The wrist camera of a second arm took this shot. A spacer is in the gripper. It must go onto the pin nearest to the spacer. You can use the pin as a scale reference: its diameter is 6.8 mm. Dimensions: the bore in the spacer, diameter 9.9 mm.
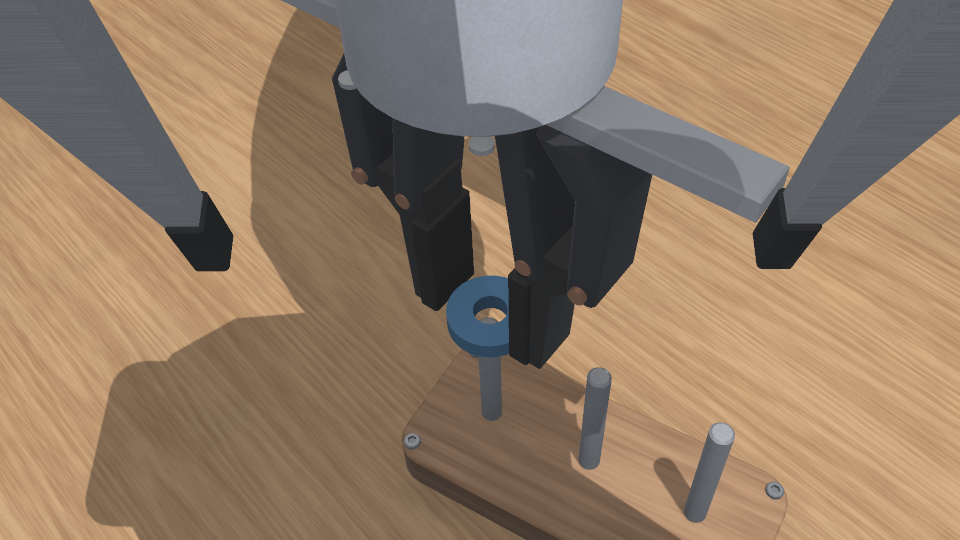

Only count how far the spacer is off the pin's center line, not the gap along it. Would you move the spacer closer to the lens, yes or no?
Yes
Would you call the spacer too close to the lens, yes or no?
No
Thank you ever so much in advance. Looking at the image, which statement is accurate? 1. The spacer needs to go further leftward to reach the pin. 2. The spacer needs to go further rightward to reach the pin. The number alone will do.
1
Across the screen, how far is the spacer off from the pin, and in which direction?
0.8 mm to the right
